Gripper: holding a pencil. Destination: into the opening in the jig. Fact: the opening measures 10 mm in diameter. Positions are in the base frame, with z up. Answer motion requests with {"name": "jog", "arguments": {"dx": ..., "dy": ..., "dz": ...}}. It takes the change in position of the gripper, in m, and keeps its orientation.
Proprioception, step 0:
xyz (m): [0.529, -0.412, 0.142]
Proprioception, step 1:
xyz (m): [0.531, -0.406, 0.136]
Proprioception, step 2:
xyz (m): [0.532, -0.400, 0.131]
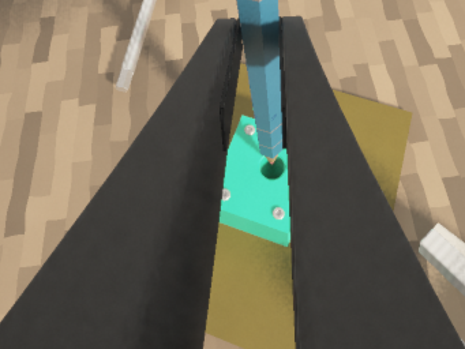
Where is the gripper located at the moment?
[0.532, -0.400, 0.131]
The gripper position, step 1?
[0.531, -0.406, 0.136]
